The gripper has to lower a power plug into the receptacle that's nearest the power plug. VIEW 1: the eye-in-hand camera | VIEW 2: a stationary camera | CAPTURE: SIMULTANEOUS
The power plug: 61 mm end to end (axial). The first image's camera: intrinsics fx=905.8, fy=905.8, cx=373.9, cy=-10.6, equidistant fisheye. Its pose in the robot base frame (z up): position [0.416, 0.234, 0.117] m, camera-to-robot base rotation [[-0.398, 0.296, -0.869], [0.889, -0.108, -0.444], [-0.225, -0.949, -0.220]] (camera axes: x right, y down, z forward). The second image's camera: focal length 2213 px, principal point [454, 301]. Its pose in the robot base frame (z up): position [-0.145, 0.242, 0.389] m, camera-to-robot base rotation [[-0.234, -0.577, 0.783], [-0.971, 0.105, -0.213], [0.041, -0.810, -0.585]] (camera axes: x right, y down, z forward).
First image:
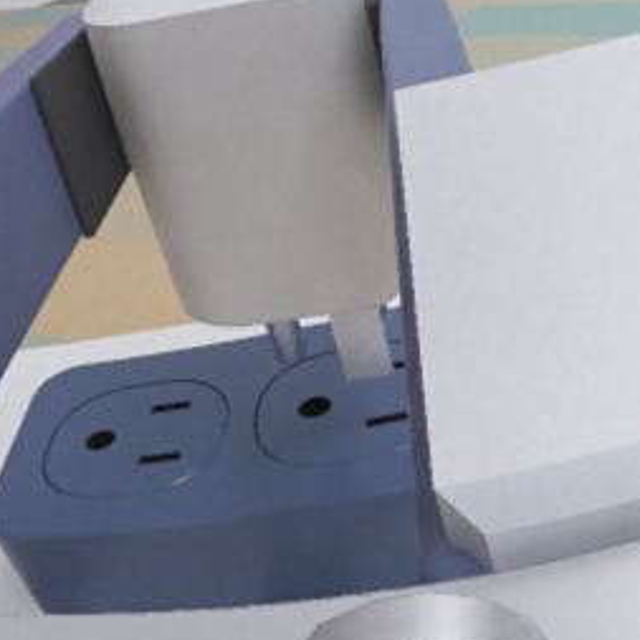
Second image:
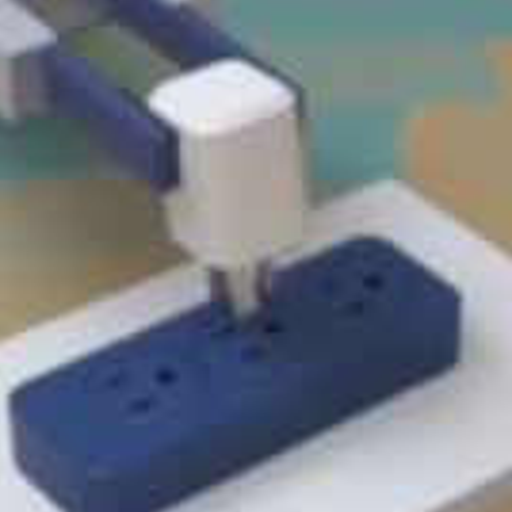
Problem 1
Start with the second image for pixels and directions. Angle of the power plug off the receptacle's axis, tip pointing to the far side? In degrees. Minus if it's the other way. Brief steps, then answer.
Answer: If it were straight, the power plug would be seen about 54° from end-on
It's seen about 59° from end-on
Its back end leans 59 - 54 = 5° to the far side, so its tip points to the near side
Answer: -5

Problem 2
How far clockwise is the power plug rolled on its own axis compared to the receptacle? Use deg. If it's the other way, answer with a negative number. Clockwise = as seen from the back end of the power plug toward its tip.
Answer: +3

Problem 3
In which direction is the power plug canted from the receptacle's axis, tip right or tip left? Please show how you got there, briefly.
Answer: Tip at [249, 296]
50 mm back along its center line: [226, 129]
If it were straight, that would be at [246, 135]
The difference has a component of 20.3 px left
At about 3.97 px/mm, that's 20.3 / 3.97 = 5.1 mm
Its back end leans asin(5.1 / 50) = 6° that way, so its tip points right
Answer: right

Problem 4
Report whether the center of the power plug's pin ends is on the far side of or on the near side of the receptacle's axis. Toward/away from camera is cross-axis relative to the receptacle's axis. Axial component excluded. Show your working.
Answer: The second image: tip at [249, 296], receptacle at [255, 336]
The first image: tip at [333, 350], receptacle at [352, 399]
Let g be the gap along the axis, d the offset away from the second image's camera, and s the offset to the right in the second image
s ≈ -1.4 mm
In the second image it looks 10.5 mm out along the axis: 0.8 g + 0.6 d = 10.5
In the first image it looks 7.6 mm out along the axis: 0.79 g - 0.43 d + 0.43 s = 7.6
Solving: g = 11.5 mm, d = 2.1 mm
Answer: far side

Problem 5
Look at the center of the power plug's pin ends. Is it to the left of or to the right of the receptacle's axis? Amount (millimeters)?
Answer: left, 1.4 mm

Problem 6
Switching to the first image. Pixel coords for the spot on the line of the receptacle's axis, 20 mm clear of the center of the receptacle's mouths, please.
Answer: [319, 292]

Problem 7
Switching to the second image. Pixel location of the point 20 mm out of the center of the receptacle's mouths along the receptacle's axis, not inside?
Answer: [254, 275]

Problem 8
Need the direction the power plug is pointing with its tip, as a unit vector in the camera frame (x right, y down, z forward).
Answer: [0.07, 0.85, 0.53]

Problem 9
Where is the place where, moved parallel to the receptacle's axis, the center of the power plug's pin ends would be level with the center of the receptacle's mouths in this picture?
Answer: [249, 331]

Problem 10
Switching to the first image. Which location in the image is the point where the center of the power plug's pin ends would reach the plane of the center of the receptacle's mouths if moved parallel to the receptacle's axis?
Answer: [352, 410]
